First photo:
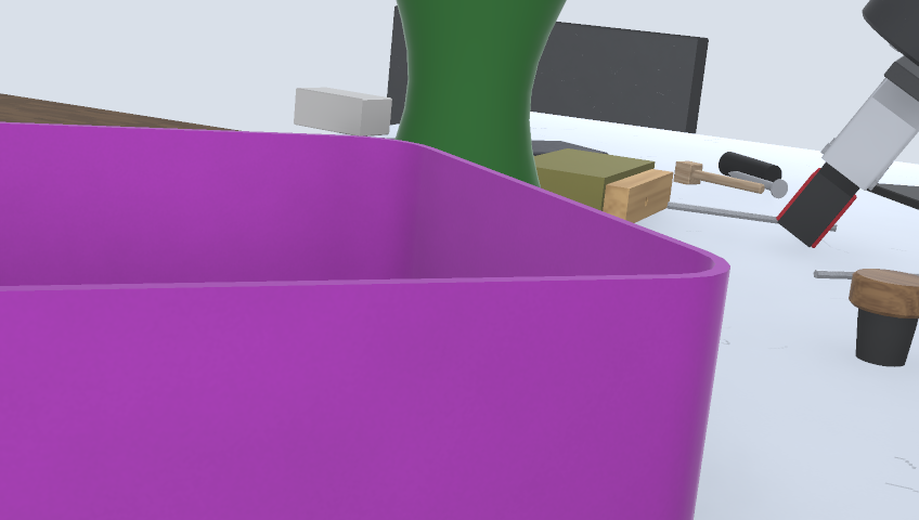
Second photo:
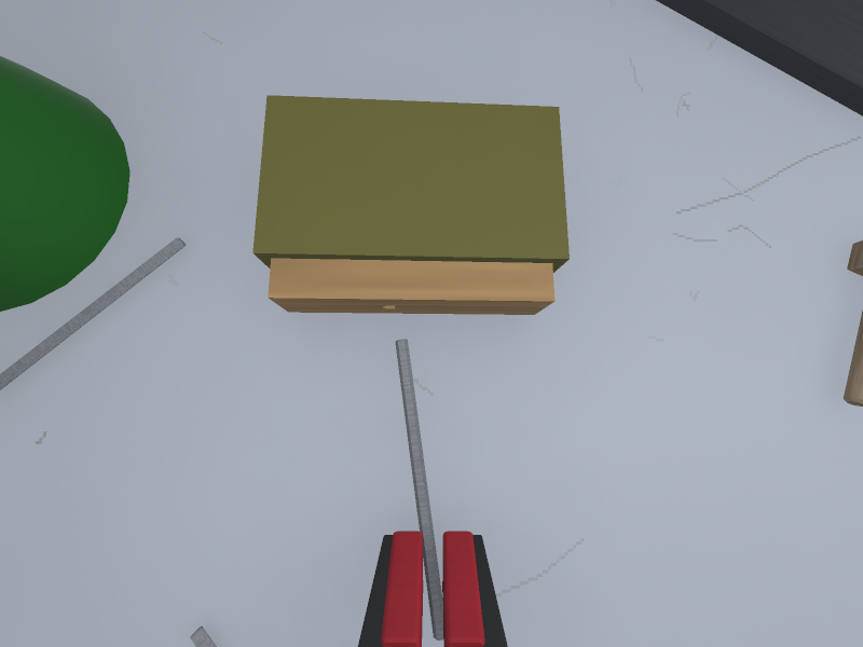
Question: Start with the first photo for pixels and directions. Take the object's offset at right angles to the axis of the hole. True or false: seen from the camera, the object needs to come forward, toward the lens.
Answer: True
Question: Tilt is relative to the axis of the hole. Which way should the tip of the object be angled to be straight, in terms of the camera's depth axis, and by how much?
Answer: Away from the camera, 8°
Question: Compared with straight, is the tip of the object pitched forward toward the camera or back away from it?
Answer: The tip is pitched forward toward the camera.
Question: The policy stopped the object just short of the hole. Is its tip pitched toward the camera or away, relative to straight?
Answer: Its tip is pitched toward the camera.
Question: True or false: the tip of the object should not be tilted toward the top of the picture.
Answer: False
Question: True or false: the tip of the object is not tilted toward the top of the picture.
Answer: True
